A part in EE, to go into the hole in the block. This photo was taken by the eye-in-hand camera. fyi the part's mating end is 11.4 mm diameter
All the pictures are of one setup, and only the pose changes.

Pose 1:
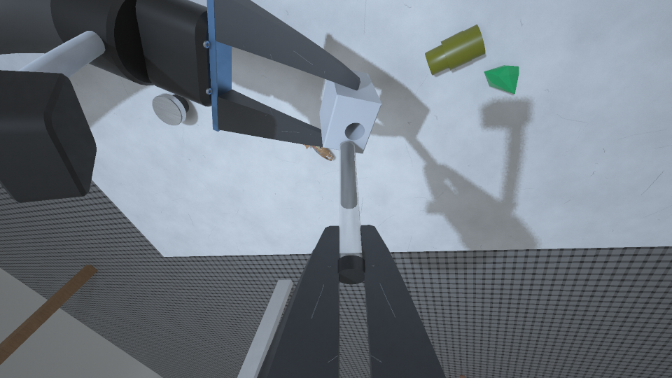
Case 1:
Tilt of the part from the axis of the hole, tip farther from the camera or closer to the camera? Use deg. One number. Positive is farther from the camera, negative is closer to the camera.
2
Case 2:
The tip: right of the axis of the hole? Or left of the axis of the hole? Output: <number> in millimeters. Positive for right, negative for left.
-7.8
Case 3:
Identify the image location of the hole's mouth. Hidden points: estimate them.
(354, 131)
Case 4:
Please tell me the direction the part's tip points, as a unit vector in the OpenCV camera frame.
[0.01, -0.68, 0.73]

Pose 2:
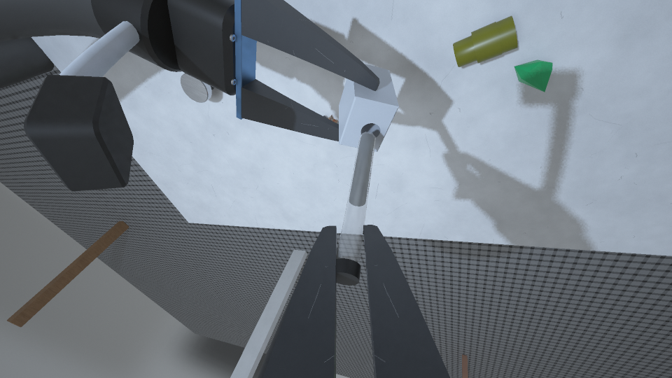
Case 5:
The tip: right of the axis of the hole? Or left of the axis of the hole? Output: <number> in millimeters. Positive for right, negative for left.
-2.5
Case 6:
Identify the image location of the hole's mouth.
(370, 131)
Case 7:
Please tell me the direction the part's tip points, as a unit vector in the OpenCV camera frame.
[0.18, -0.75, 0.64]
